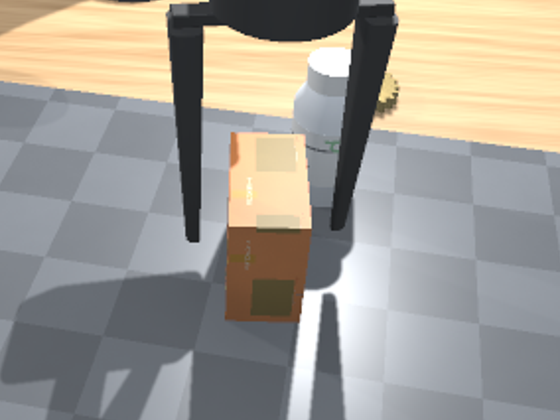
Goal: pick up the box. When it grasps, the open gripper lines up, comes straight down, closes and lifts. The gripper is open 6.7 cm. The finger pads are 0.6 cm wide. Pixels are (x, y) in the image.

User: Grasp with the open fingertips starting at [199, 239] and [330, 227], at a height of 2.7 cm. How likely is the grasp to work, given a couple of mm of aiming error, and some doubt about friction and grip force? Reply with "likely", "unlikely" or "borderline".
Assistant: likely
